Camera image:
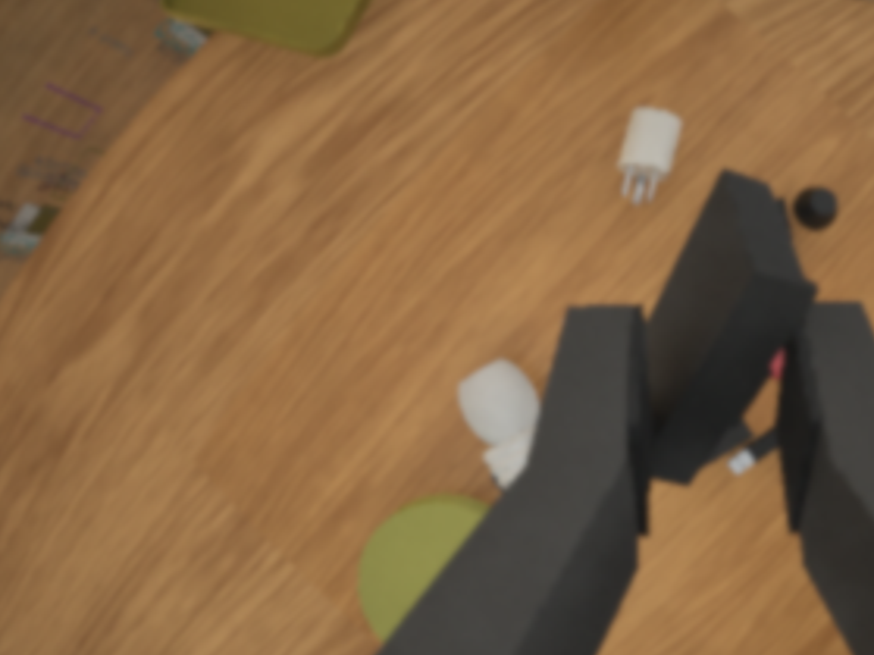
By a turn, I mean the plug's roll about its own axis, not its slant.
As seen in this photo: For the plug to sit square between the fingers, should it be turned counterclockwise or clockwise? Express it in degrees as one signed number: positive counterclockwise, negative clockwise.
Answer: 24
